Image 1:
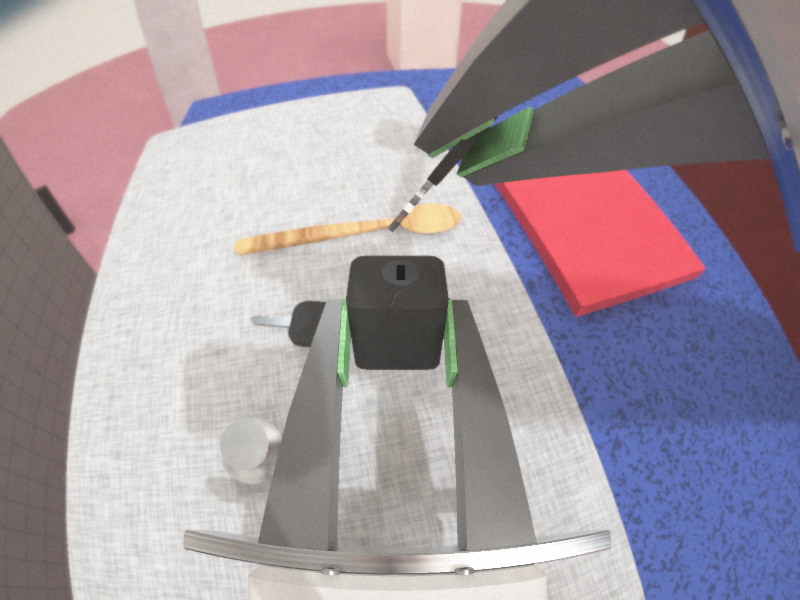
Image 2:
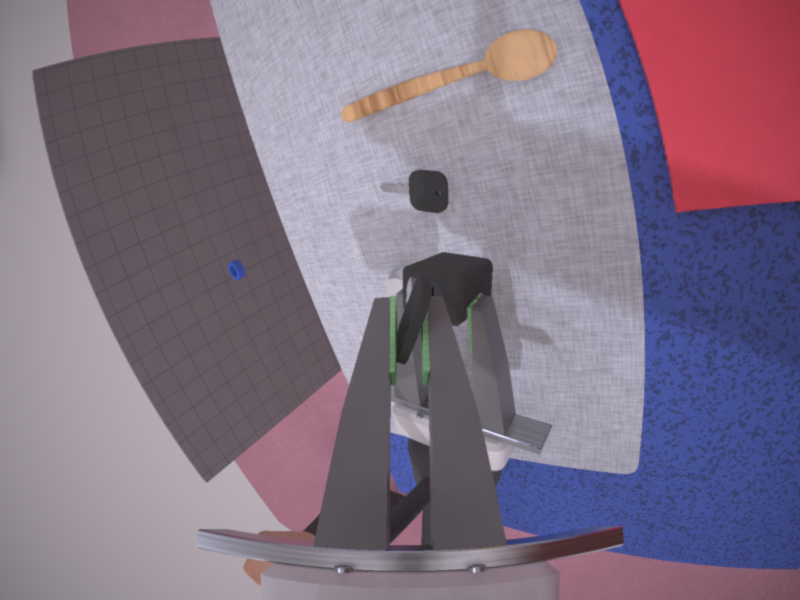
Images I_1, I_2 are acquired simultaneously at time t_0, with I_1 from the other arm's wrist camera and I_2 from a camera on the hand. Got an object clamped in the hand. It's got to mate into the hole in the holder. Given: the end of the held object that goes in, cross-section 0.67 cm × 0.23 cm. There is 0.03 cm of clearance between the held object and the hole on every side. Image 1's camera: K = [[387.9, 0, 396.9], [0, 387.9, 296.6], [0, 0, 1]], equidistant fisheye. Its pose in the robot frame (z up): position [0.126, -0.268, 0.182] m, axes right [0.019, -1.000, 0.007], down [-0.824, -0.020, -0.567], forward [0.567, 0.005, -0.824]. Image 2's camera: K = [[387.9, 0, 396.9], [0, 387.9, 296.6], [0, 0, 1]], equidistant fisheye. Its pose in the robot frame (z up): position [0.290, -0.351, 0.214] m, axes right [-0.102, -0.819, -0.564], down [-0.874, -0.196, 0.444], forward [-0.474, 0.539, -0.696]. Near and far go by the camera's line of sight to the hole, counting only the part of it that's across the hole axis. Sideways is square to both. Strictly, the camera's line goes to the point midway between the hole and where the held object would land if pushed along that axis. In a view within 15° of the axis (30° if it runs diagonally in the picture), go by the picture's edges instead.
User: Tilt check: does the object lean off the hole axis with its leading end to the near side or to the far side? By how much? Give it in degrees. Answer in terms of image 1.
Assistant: 1 degree to the far side
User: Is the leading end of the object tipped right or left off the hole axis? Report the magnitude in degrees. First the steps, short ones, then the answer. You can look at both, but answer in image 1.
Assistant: Leading end at [390, 229]
30 mm back along its center line: [447, 161]
If it were straight, that would be at [389, 144]
The difference has a component of 58.8 px right
At about 3.48 px/mm, that's 58.8 / 3.48 = 16.9 mm
Its tail end leans asin(16.9 / 30) = 34° that way, so its leading end points left
Answer: 34 degrees left
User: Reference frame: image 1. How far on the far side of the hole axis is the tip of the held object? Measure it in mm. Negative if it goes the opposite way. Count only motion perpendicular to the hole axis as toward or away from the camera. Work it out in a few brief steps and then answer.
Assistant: Image 1: leading end at [390, 229], hole at [400, 272]
Image 2: leading end at [410, 282], hole at [431, 294]
Let g be the gap along the axis, d the offset away from image 1's camera, and s the offset to the right in image 1
s ≈ -3.3 mm
In image 1 it looks 14.2 mm out along the axis: 0.74 g + 0.67 d + 0.01 s = 14.2
In image 2 it looks 5.2 mm out along the axis: 0.58 g - 0.46 d - 0.67 s = 5.2
Solving: g = 11.7 mm, d = 8.3 mm
Answer: 8.3
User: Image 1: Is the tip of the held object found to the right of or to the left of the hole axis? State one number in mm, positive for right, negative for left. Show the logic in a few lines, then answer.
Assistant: Leading end at [390, 229], hole at [400, 272]
Gap along the axis ≈ 11.7 mm
Pushed straight in, it lands at [391, 256]
Its miss has a component of 9.6 px left
Scale that way ≈ 2.95 px/mm
Offset = 9.6 / 2.95 = 3.3 mm
Answer: -3.3
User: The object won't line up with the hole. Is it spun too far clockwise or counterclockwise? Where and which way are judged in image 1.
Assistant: It's spun 20° too far clockwise.
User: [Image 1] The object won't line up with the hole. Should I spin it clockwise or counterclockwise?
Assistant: Spin it 20° counterclockwise.
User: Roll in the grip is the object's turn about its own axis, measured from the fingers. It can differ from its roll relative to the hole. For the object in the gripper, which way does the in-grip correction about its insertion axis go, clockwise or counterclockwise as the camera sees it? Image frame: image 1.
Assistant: counterclockwise
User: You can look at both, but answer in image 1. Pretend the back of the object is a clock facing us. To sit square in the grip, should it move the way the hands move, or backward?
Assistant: It should move backward, 20°.
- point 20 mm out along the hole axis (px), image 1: [401, 222]
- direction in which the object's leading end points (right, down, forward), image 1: [-0.56, 0.57, 0.60]
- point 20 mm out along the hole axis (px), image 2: [406, 307]
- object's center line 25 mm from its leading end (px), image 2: [411, 303]
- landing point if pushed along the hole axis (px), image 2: [425, 275]
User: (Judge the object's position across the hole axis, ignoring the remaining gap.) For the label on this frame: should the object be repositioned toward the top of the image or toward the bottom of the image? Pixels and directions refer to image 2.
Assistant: Bottom
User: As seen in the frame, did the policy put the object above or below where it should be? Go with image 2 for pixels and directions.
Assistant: Above
